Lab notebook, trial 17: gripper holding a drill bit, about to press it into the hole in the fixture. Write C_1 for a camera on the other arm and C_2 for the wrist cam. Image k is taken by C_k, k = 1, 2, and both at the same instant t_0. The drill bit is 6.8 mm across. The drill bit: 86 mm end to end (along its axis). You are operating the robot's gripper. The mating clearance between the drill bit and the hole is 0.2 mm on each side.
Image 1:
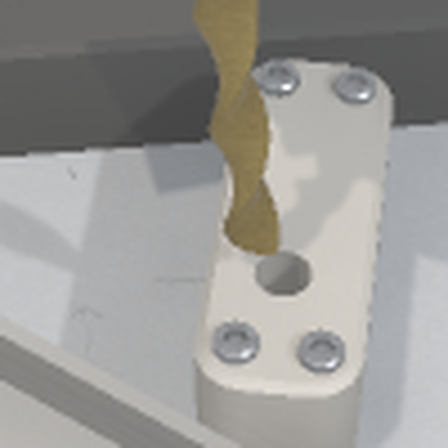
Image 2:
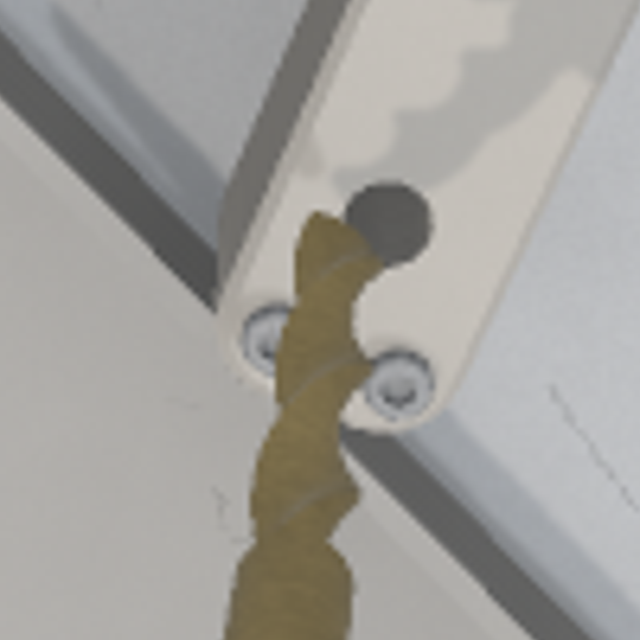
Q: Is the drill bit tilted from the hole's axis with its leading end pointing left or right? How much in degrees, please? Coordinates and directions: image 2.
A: 5 deg right
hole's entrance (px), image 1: (283, 273)
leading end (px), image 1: (252, 242)
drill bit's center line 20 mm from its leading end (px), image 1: (238, 126)
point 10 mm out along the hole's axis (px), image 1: (285, 218)
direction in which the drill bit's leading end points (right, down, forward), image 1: [0.05, 0.52, 0.85]
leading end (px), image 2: (342, 243)
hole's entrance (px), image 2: (387, 224)
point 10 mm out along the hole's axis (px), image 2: (394, 278)
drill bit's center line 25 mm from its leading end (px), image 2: (320, 397)
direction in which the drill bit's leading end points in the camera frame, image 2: [0.09, -0.29, 0.95]
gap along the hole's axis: 5.7 mm
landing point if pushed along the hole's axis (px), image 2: (339, 214)
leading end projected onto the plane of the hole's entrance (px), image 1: (252, 274)
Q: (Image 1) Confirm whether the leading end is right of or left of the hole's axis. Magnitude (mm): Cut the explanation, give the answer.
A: 3.7 mm left
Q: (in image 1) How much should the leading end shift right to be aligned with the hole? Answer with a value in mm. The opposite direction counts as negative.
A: 3.7
